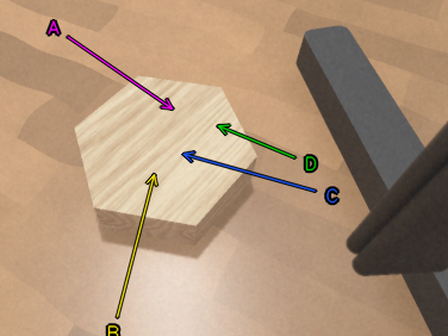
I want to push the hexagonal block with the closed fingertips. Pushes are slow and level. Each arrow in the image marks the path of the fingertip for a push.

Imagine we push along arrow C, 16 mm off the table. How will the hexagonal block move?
It slides along with almost no turn.
